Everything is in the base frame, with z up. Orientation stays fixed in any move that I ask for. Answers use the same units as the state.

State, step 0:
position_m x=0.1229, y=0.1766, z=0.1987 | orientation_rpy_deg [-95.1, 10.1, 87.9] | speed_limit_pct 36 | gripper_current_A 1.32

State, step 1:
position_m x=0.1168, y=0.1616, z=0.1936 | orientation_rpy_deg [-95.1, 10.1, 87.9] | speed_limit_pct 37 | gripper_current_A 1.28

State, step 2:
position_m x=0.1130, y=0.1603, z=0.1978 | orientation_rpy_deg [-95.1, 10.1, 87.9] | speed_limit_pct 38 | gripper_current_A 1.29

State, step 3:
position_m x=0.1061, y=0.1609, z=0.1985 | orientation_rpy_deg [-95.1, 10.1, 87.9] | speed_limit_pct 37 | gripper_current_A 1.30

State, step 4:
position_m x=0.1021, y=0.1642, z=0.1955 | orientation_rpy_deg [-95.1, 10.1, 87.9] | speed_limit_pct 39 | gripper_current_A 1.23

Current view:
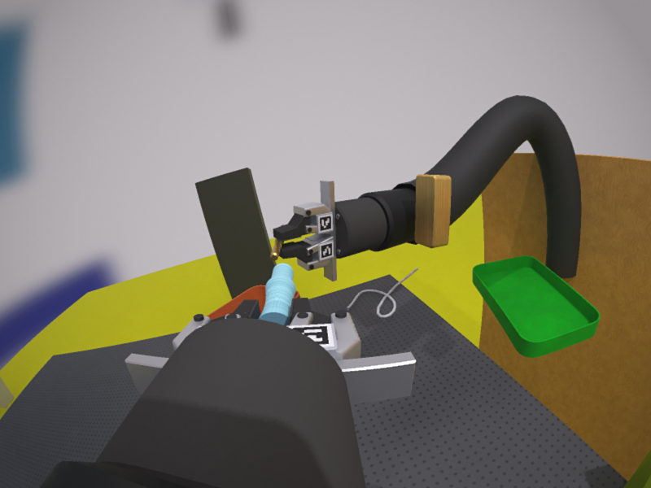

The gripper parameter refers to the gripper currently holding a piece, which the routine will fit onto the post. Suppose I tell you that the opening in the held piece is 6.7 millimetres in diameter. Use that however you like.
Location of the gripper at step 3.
x=0.1061, y=0.1609, z=0.1985
